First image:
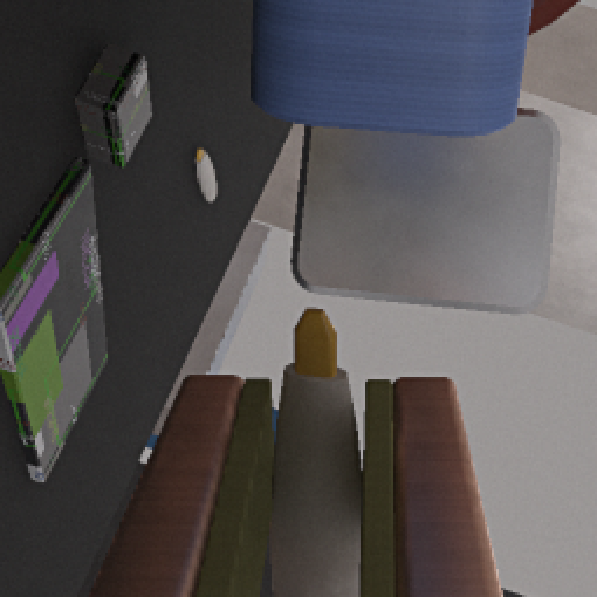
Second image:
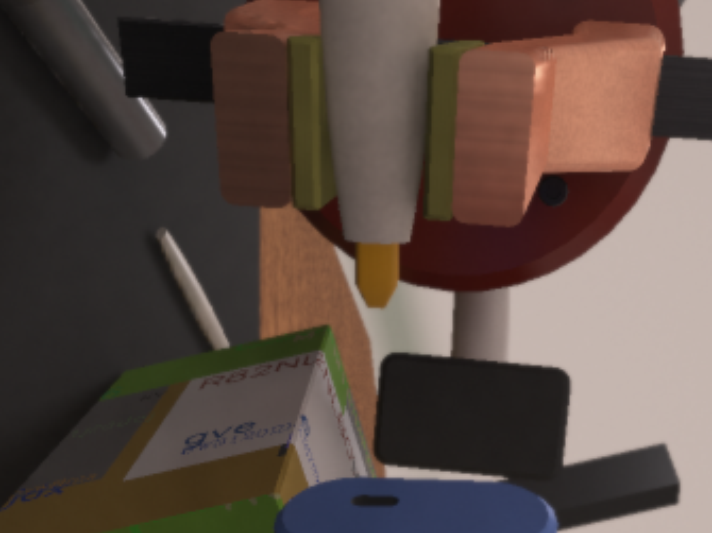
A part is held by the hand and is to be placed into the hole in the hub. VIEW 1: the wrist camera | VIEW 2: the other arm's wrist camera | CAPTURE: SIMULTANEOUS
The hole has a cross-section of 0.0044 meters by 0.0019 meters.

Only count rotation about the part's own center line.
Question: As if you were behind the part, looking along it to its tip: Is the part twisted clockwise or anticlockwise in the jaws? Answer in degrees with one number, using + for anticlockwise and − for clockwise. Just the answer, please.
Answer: 12
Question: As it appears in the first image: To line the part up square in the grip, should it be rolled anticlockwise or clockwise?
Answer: anticlockwise
